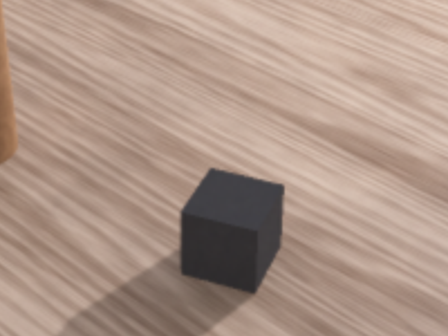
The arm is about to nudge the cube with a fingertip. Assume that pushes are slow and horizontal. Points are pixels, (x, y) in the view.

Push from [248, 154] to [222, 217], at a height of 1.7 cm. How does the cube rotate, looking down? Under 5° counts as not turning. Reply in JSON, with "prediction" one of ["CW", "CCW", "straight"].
{"prediction": "CCW"}
